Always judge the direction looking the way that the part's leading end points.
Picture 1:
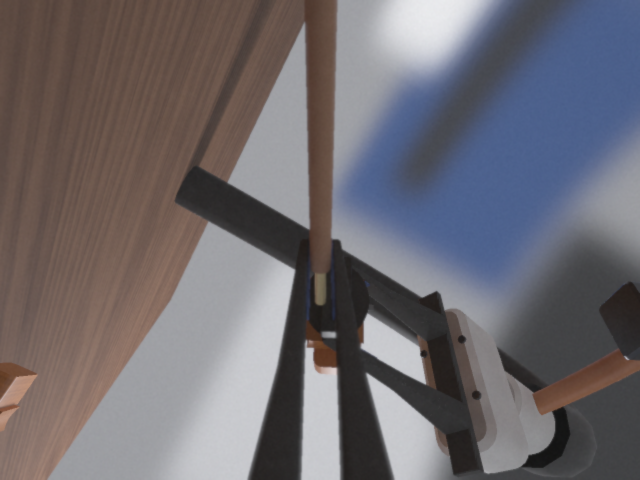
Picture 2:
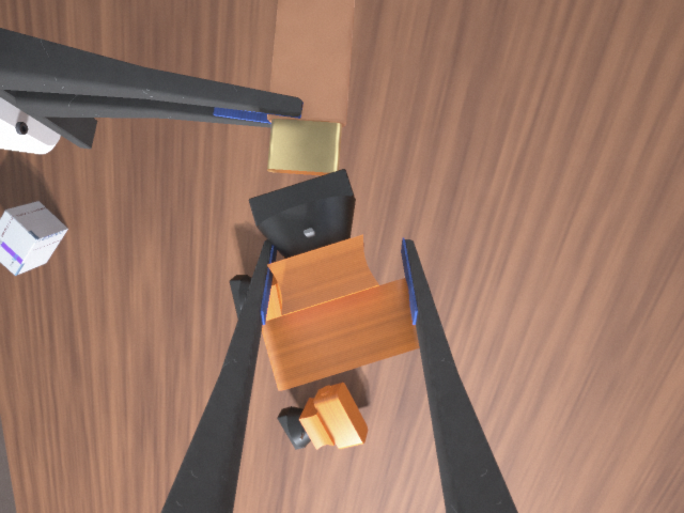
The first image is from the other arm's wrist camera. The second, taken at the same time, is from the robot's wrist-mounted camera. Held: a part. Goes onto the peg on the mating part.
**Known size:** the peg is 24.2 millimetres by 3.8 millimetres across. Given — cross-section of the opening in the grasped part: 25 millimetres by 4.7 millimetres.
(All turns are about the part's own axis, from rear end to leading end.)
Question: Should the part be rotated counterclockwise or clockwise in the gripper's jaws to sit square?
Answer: clockwise
